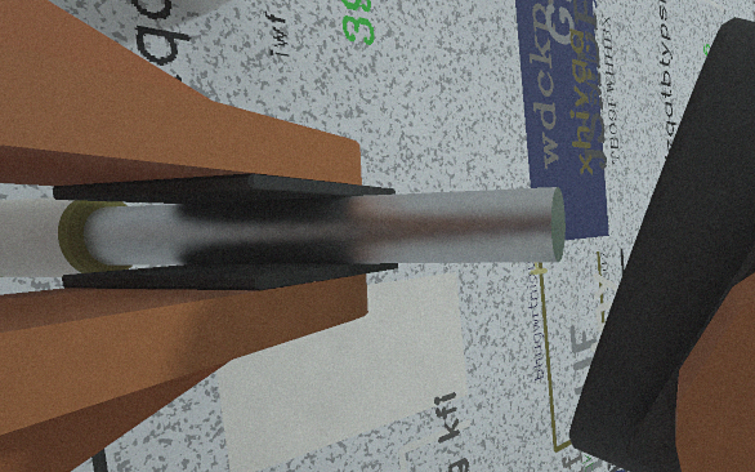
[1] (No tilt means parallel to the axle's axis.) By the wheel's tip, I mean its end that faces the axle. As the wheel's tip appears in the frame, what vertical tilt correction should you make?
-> Tip tilted down
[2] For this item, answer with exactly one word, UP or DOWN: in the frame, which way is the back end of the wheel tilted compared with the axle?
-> DOWN
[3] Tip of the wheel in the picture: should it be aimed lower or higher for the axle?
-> lower
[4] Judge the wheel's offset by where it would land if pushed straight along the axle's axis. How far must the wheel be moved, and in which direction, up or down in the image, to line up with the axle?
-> 1.9 mm up
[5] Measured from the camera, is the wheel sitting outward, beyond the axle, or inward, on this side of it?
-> Outward
